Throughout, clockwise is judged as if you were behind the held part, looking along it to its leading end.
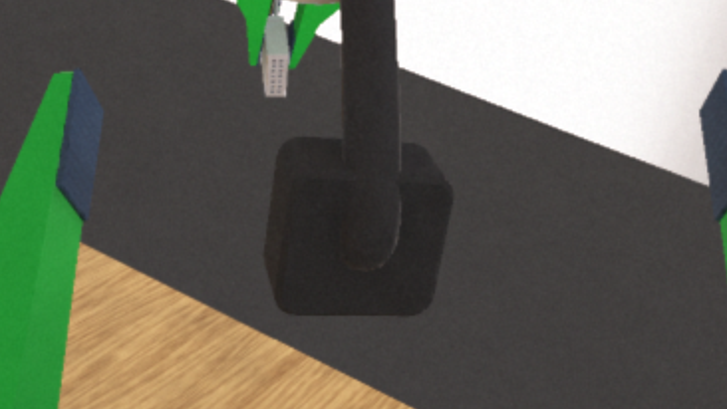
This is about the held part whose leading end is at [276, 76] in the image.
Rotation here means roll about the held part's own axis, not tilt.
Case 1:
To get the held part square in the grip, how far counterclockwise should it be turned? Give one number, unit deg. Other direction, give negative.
7
